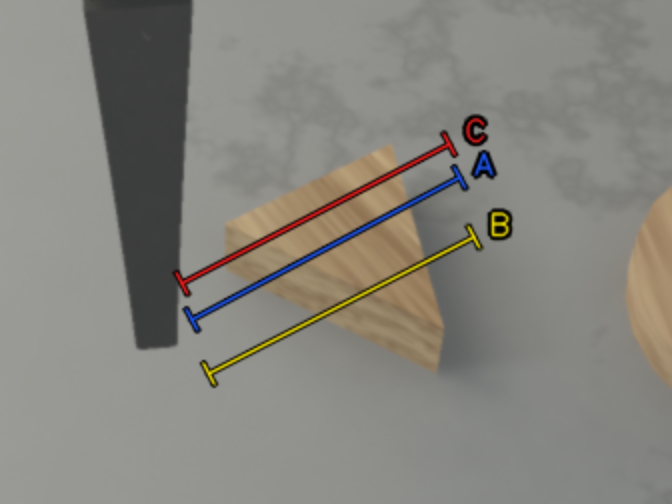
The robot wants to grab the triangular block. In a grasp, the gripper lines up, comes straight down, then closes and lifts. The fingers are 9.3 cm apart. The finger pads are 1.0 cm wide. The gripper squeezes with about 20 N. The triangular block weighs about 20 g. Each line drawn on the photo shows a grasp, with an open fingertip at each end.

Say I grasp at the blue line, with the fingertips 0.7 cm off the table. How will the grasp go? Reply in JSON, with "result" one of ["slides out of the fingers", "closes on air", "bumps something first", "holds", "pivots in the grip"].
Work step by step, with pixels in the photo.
Open fingertips: (191, 319) and (459, 177)
Way in: clear.
The fingers overlap it by 1.3 cm from their tips.
Width at the pads: 4.7 cm
Once gripped, the pads press on it about 25° from head-on.
Weight: about 20 g
Center of mass: (350, 252), 0.7 cm horizontally from the middle of where it's gripped
The pads can hold that.
Answer: {"result": "holds"}
